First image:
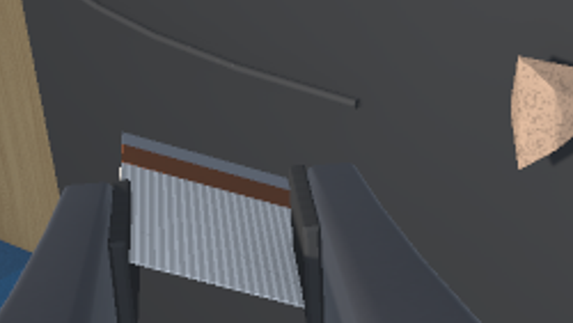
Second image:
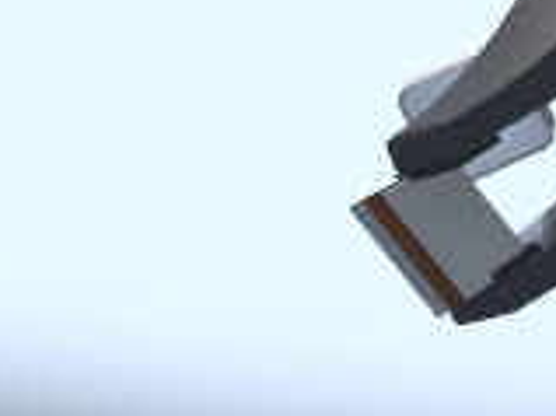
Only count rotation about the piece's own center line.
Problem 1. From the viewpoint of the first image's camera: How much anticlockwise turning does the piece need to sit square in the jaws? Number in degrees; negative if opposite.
23
